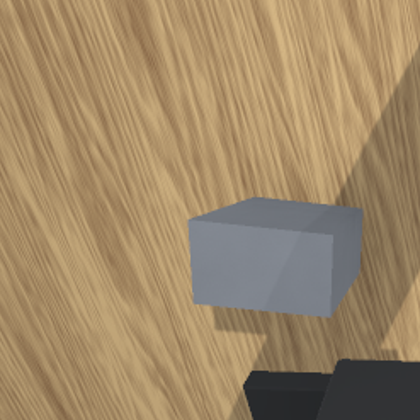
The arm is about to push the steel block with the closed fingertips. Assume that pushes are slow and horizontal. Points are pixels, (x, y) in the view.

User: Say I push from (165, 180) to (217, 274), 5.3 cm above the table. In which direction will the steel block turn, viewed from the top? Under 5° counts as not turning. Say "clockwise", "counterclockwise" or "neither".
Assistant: counterclockwise
